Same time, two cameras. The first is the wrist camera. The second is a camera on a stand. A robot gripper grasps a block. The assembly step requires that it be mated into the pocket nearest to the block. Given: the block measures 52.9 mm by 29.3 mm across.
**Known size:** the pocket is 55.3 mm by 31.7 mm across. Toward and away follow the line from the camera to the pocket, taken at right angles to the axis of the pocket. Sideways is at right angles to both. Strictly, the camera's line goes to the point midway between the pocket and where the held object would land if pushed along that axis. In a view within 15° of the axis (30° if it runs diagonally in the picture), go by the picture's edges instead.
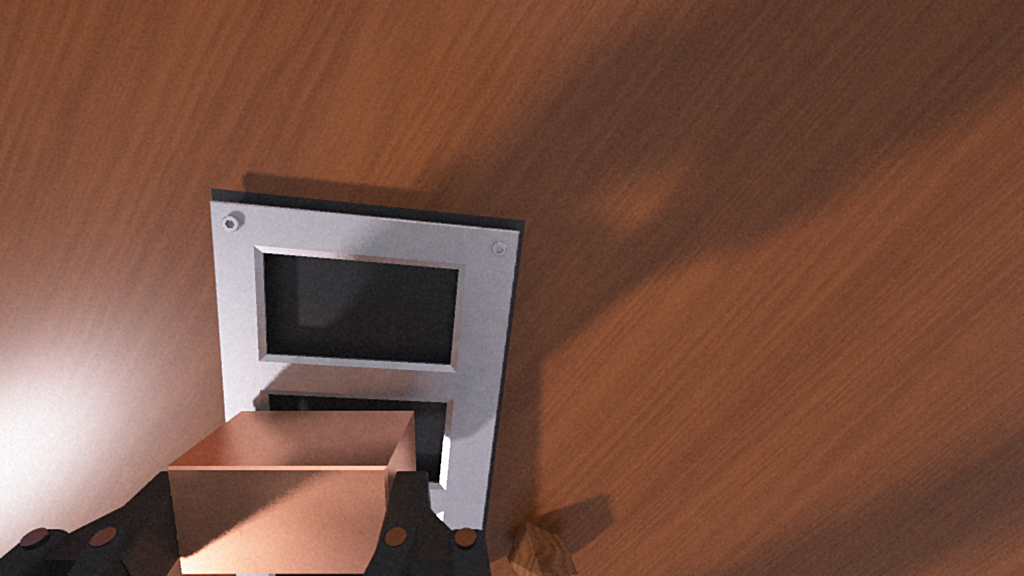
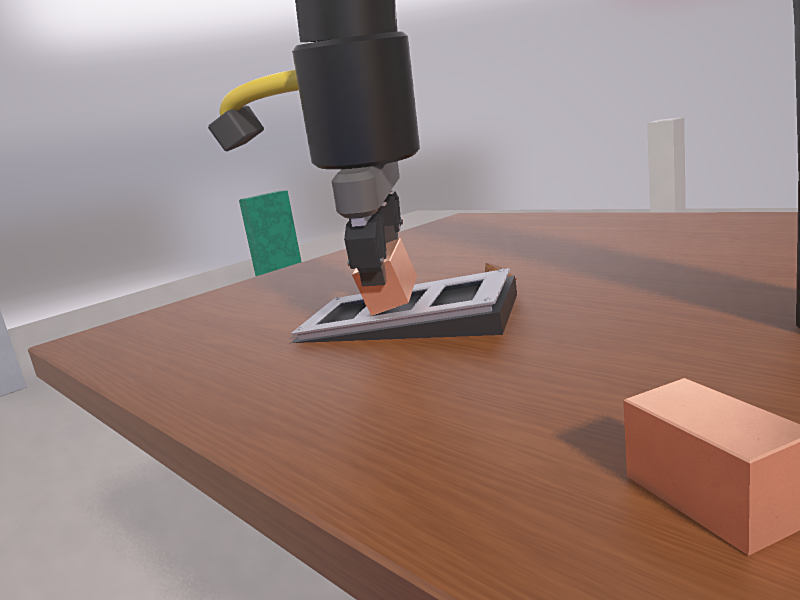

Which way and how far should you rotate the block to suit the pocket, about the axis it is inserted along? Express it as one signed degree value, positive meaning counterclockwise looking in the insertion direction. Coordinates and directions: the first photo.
-6°
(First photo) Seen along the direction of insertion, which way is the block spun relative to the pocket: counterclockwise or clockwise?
It's spun counterclockwise.
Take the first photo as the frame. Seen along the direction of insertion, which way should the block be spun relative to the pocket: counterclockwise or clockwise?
It should be spun clockwise.
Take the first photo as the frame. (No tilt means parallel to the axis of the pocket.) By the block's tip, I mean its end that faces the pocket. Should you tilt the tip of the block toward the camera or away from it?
toward
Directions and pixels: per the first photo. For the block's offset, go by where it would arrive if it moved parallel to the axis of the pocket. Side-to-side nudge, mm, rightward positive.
7 mm
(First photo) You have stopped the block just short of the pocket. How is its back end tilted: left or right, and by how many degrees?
Left, 9°
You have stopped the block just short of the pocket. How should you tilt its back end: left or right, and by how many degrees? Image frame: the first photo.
Right, 9°
